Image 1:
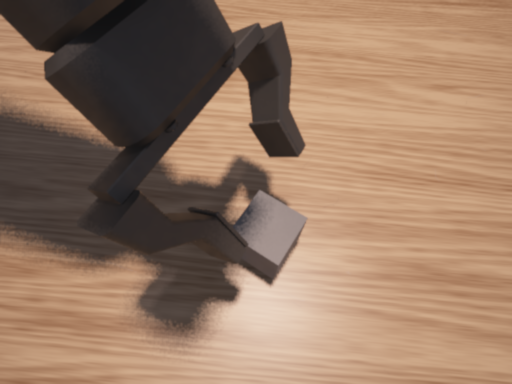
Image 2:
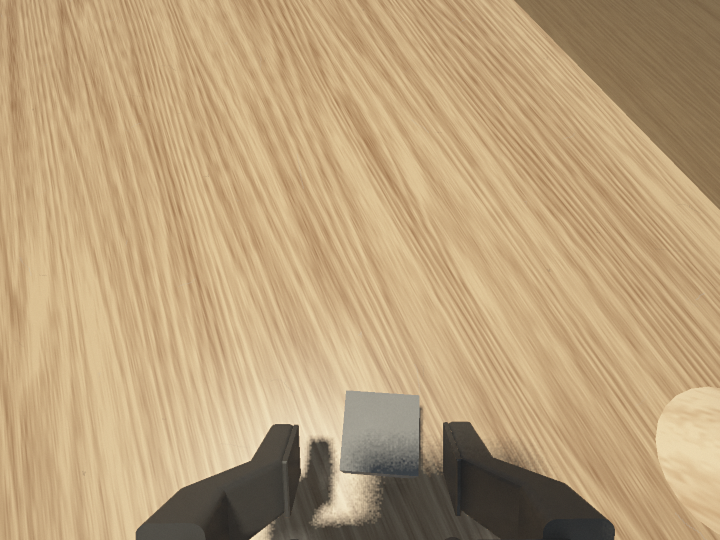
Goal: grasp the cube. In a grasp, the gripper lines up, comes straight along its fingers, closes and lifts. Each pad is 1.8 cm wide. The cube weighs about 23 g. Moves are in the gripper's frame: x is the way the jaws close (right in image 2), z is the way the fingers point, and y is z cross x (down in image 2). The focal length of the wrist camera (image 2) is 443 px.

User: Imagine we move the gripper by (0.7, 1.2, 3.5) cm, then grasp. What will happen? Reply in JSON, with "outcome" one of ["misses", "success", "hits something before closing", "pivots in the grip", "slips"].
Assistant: {"outcome": "success"}

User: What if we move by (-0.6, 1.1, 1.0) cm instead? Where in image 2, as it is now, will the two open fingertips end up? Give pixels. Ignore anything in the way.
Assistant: (287, 463) and (420, 461)

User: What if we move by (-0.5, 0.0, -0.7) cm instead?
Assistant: (280, 460) and (429, 458)

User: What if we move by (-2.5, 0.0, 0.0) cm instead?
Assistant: (227, 449) and (369, 447)
